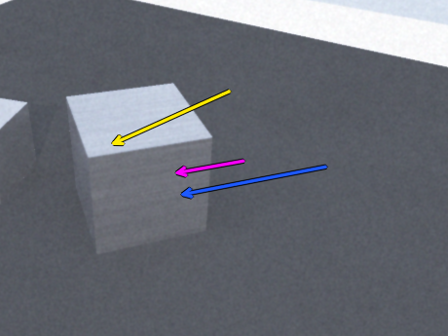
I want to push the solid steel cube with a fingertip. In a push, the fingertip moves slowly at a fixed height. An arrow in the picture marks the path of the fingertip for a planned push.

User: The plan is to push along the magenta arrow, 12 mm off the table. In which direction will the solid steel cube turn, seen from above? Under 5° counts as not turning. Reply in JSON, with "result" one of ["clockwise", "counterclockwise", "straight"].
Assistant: {"result": "straight"}

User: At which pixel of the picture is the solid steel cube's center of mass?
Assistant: (136, 164)

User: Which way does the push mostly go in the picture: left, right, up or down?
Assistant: left

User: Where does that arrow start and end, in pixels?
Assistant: From (243, 160) to (177, 172)
